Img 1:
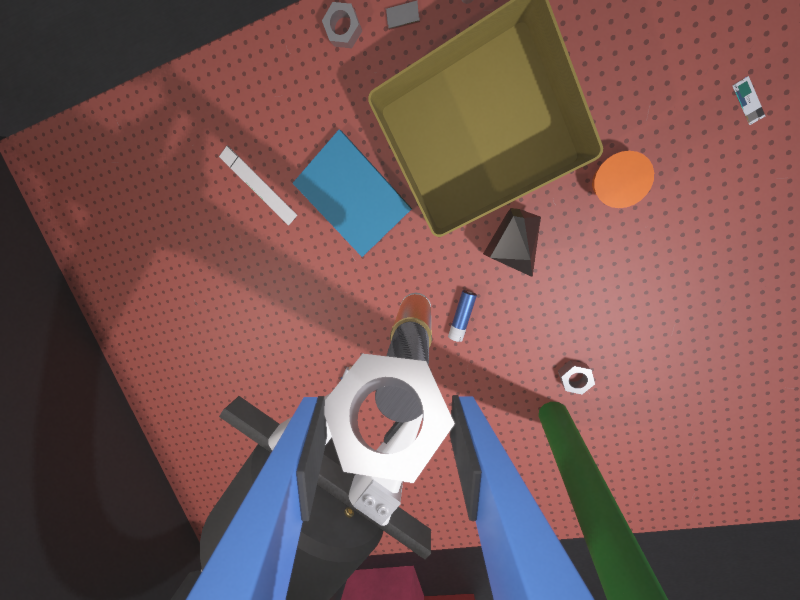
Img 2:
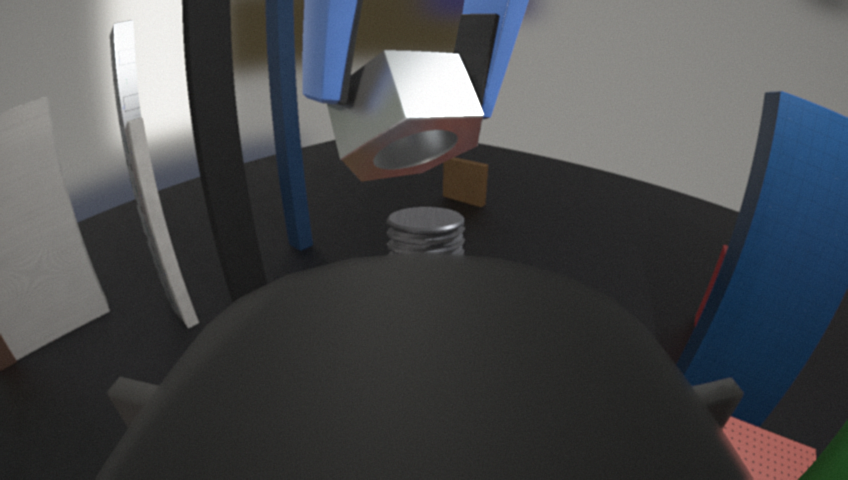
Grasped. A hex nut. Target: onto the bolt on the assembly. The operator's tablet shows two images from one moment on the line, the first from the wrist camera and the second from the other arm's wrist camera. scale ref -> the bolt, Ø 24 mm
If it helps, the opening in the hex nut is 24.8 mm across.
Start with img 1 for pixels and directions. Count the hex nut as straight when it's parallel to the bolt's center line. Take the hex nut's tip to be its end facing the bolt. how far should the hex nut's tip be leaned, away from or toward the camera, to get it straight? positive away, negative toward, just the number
-32°
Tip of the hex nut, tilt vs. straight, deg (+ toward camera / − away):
-32°
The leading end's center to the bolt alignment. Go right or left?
right
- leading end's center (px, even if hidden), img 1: [390, 419]
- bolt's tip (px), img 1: [401, 398]
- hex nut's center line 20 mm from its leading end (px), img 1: [386, 414]
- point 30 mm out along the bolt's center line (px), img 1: [395, 434]
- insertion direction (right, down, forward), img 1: [0.11, -0.20, 0.97]
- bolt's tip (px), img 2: [425, 216]
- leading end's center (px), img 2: [416, 151]
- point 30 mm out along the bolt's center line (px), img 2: [425, 114]
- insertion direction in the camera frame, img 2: [0.01, 0.93, 0.38]
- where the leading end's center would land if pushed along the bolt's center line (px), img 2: [416, 217]
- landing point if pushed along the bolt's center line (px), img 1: [394, 396]
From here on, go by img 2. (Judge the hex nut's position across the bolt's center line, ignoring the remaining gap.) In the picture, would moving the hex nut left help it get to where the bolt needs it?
No
